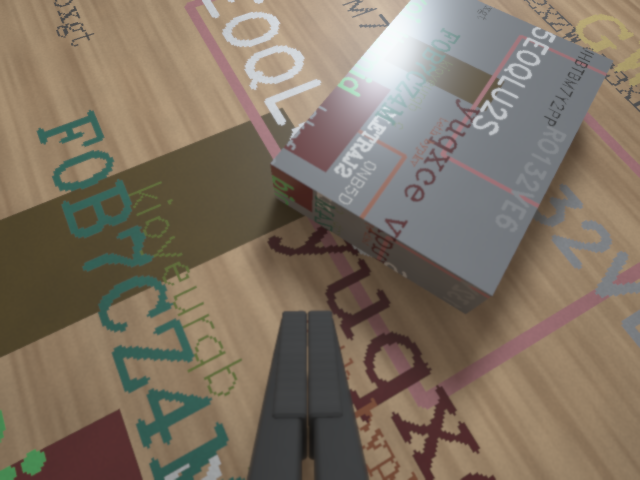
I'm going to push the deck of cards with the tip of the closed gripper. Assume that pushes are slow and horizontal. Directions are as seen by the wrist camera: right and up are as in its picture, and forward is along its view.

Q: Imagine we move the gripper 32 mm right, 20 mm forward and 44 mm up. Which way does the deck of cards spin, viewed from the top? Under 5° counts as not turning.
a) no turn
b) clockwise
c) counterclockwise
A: a

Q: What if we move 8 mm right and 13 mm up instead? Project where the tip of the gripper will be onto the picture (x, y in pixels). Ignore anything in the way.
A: [339, 278]

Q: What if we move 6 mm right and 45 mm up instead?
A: [331, 151]
